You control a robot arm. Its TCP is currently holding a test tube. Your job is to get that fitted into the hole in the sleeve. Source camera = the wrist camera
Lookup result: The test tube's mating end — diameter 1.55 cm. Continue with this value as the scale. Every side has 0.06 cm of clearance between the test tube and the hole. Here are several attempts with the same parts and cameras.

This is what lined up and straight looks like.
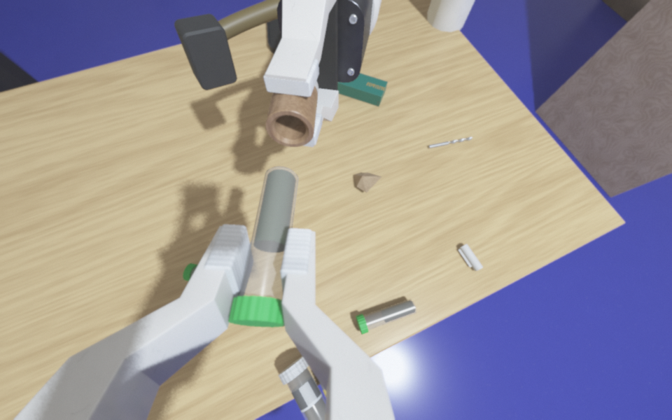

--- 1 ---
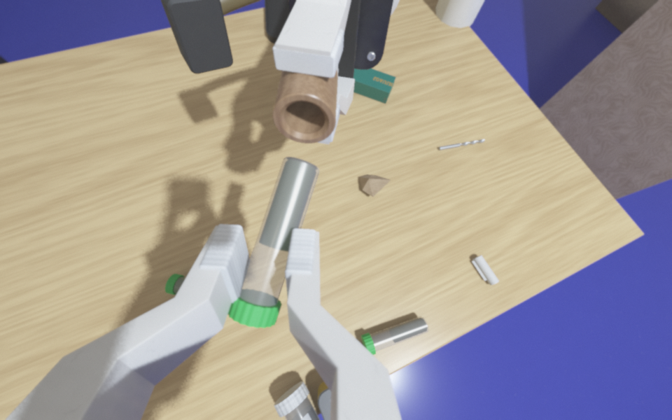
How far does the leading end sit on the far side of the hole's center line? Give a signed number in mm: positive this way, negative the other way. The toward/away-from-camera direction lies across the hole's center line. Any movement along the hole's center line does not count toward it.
9.9
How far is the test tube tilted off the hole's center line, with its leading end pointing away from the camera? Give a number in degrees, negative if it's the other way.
-28
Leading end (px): (302, 163)
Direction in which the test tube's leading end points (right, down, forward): [0.30, -0.95, 0.07]

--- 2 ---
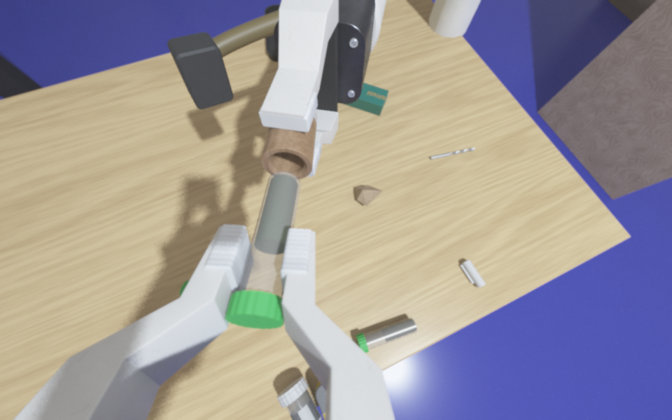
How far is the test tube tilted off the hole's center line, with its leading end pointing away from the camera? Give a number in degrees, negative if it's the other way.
7
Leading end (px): (284, 181)
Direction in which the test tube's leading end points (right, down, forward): [0.04, -0.80, 0.60]

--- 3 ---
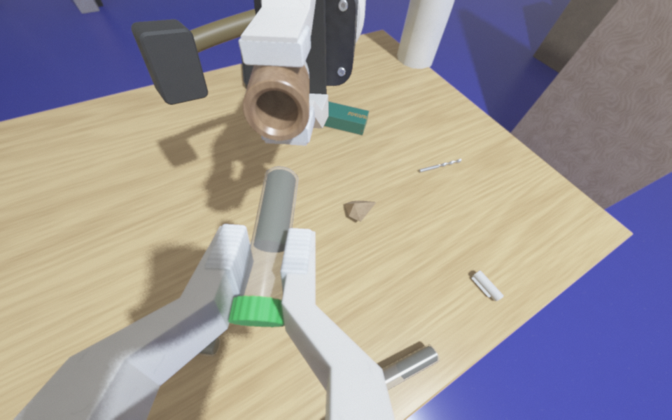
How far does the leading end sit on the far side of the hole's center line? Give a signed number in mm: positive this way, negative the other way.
29.7
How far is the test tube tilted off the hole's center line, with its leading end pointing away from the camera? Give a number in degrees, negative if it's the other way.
-11
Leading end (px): (282, 175)
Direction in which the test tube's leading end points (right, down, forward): [0.03, -0.86, 0.50]

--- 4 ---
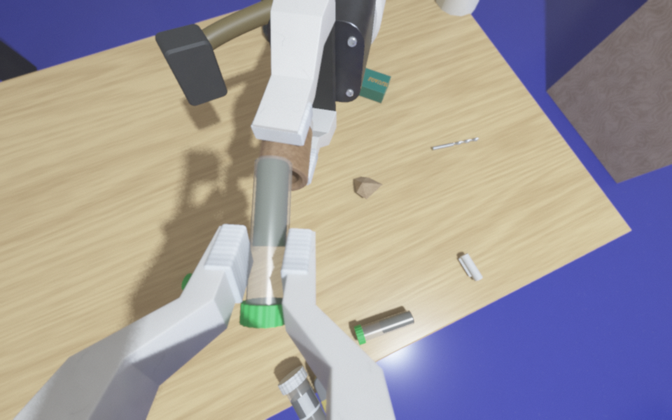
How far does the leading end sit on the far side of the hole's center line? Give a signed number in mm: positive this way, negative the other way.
-16.9
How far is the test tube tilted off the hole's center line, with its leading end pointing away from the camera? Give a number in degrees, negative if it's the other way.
-15
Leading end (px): (273, 161)
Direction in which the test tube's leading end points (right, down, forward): [0.01, -0.99, 0.15]

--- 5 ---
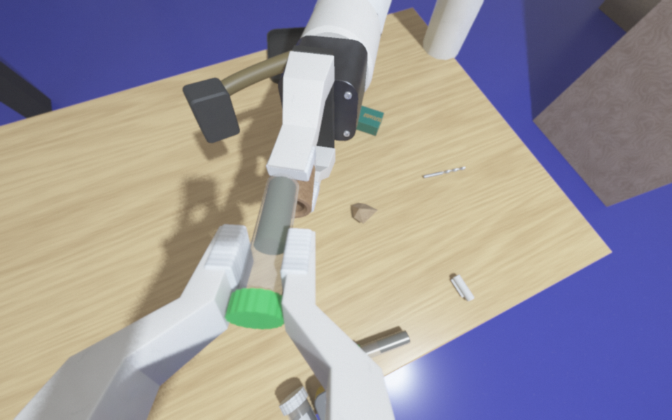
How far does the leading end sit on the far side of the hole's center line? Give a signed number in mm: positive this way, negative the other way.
-26.6
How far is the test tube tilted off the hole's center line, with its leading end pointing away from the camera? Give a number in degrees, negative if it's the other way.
9
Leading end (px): (283, 183)
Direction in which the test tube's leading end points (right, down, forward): [0.02, -0.77, 0.63]
